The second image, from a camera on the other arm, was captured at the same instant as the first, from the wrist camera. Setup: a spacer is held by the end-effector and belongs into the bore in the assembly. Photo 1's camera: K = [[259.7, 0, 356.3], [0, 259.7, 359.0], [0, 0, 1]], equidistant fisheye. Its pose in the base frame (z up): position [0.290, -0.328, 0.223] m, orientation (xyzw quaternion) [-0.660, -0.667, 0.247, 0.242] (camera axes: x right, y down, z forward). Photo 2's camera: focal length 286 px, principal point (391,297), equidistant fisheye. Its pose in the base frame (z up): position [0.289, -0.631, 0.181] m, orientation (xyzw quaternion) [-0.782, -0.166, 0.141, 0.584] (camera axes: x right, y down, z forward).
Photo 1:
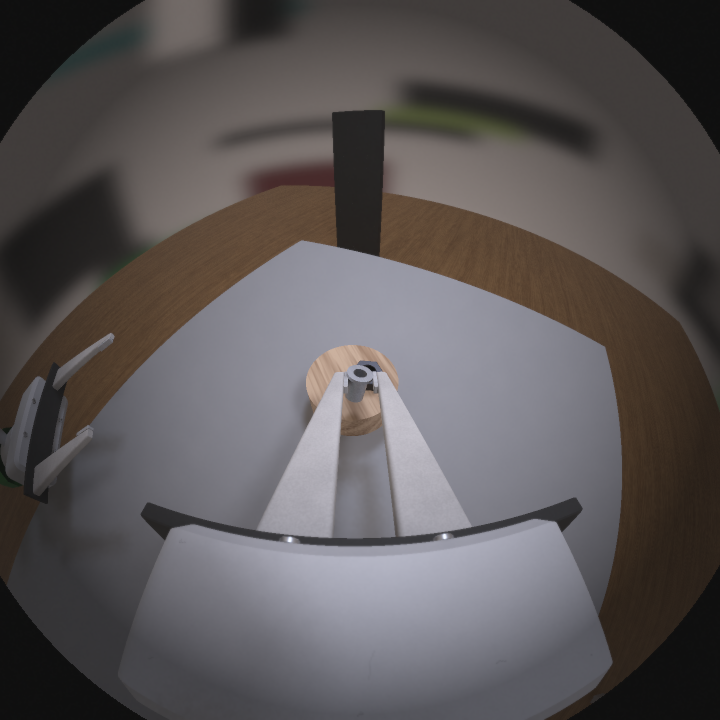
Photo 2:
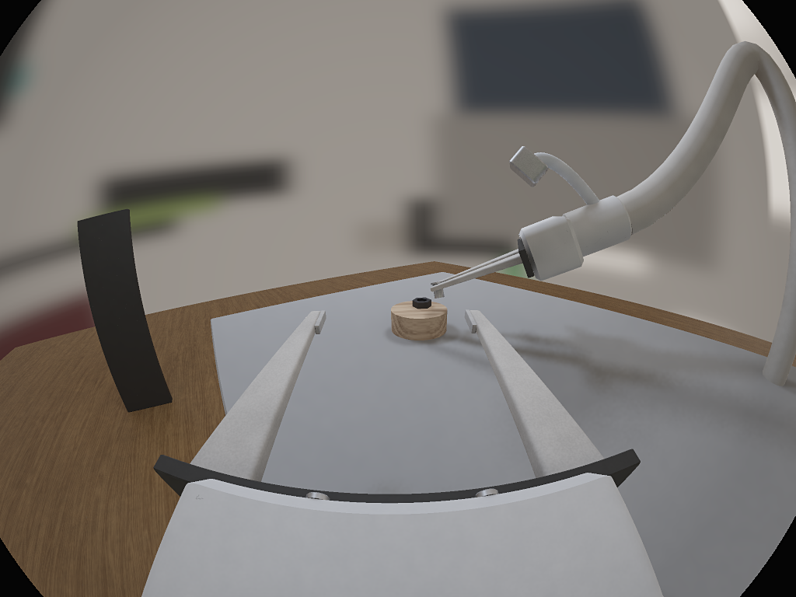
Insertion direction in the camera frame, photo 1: [0.00, 0.65, 0.76]
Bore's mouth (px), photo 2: (421,299)

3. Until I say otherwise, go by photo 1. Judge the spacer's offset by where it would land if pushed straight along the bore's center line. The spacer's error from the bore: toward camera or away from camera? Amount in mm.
Toward camera, 24 mm.

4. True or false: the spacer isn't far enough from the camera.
True
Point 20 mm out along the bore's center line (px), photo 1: (368,352)

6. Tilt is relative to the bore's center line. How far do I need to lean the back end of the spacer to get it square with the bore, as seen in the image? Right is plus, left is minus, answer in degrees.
-11.5°
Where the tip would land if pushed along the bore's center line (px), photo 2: (439,303)
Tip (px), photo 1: (354,395)
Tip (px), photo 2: (439,297)
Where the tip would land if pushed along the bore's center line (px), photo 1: (354,402)
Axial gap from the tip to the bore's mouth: 7 mm

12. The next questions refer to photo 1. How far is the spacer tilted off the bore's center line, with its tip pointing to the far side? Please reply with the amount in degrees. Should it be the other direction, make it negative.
-14.9

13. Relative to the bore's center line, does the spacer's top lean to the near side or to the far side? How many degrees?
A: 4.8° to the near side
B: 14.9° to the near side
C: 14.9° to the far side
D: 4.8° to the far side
C
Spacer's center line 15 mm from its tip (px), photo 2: (437,284)
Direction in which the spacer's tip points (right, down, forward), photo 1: [-0.20, 0.80, 0.56]
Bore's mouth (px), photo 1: (367,371)
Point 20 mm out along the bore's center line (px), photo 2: (421,283)
